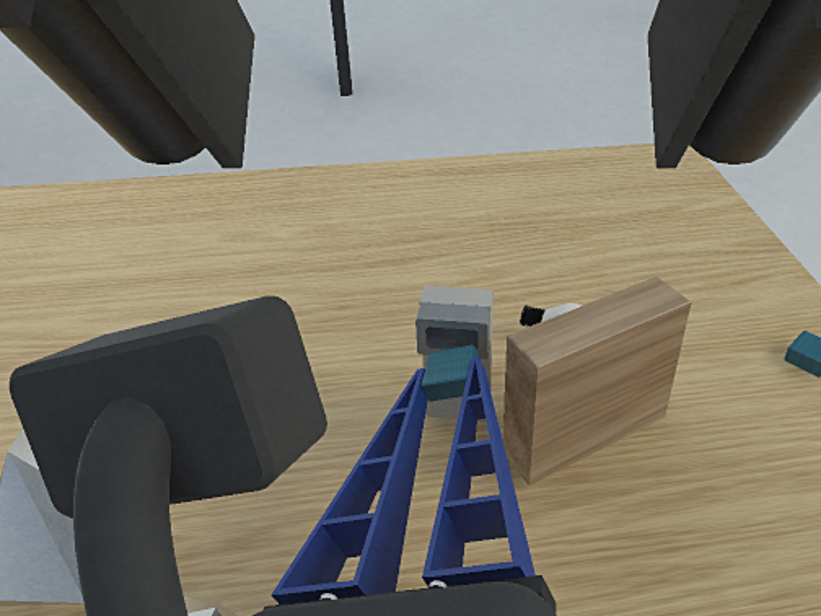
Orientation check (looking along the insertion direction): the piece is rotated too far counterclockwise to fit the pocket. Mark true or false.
True

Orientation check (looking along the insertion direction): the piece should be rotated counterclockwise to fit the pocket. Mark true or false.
False

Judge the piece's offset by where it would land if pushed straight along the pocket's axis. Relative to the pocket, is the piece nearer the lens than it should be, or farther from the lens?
Farther

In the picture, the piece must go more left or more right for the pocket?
More left

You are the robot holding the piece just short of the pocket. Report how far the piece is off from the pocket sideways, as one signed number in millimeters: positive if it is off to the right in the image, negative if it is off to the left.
+3 mm
